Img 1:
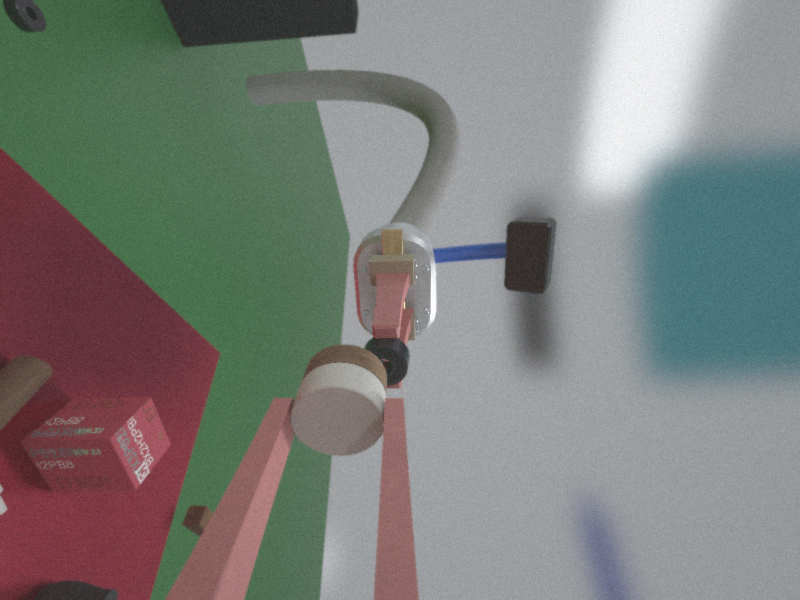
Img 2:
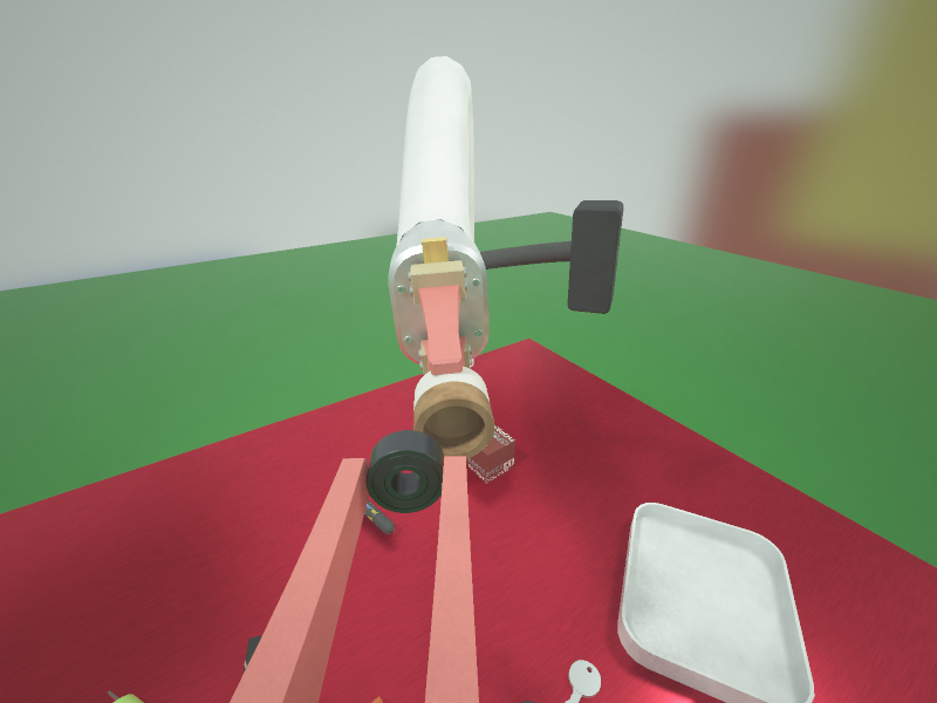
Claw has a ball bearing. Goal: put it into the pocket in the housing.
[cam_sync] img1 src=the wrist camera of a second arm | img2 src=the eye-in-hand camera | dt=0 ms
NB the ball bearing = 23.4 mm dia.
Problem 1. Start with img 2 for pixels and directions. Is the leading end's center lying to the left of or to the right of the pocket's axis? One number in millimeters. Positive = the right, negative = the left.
-16.7

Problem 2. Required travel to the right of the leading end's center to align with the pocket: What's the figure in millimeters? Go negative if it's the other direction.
16.7
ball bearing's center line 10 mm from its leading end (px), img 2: (406, 482)

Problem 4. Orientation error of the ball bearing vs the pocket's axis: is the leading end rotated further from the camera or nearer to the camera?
further

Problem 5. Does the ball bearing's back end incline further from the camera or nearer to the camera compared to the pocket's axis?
nearer
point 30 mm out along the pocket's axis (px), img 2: (460, 491)

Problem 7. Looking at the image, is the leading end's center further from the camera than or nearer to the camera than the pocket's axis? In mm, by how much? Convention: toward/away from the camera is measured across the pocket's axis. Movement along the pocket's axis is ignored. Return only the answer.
11.8 mm nearer

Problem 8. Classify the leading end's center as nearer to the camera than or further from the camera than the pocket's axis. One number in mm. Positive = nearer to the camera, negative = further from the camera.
11.8
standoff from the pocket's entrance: 27.4 mm
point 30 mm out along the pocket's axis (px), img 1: (355, 335)
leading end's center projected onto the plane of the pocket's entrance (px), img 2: (409, 408)
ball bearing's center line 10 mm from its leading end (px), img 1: (386, 354)
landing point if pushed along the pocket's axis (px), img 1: (380, 407)
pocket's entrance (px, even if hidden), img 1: (346, 377)
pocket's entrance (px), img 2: (454, 431)
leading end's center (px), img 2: (407, 461)
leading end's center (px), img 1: (383, 366)
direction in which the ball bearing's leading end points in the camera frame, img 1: [-0.12, 0.46, -0.88]

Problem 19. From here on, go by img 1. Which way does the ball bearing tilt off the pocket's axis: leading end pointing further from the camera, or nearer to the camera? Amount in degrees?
2° further

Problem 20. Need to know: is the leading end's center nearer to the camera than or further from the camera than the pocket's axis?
further

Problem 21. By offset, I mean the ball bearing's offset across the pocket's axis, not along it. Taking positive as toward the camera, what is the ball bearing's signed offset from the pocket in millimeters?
-13.8 mm
